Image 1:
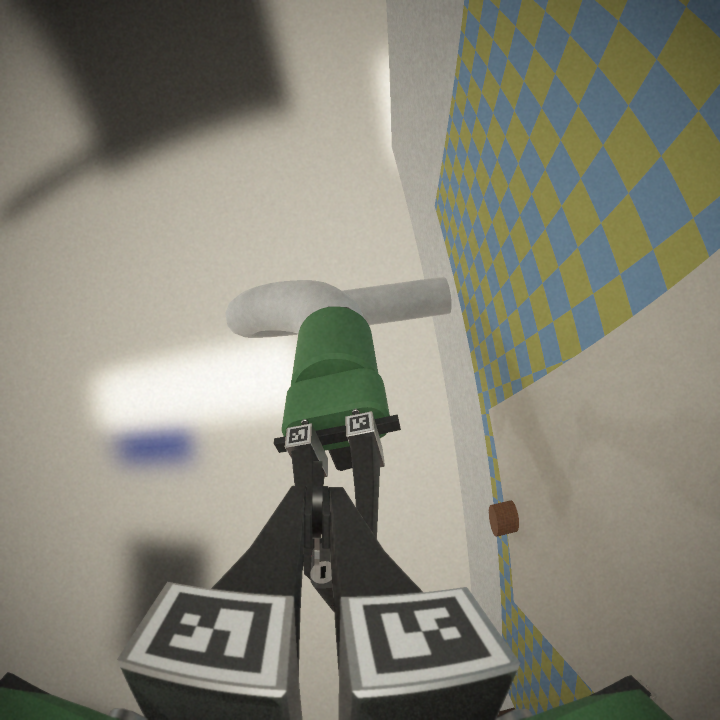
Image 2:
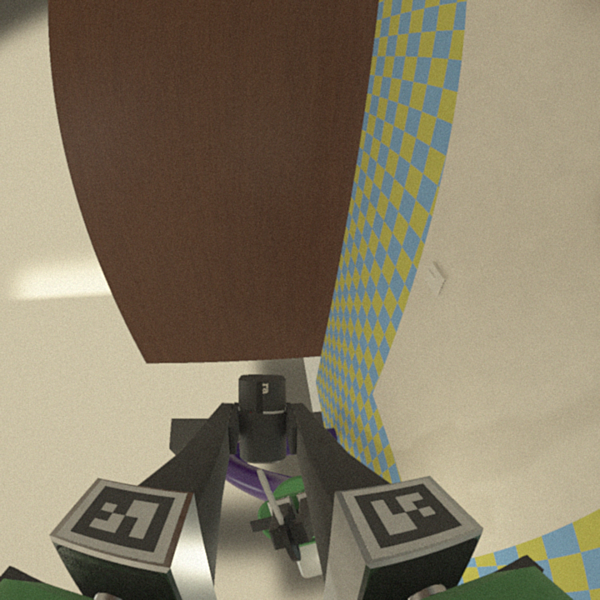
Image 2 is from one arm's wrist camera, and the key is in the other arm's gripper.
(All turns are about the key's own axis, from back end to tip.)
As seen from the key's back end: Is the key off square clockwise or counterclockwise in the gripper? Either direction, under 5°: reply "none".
none
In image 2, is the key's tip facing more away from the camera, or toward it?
toward
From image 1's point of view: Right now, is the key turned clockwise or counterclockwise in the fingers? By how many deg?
0°
